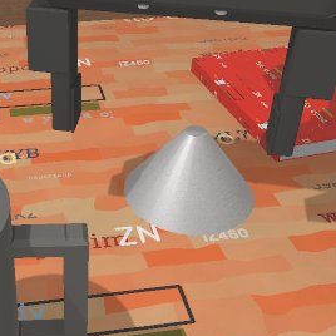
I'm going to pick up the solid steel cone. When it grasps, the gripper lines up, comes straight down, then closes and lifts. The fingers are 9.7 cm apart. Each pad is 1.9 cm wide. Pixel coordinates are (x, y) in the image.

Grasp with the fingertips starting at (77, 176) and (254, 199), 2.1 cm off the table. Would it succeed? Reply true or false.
false
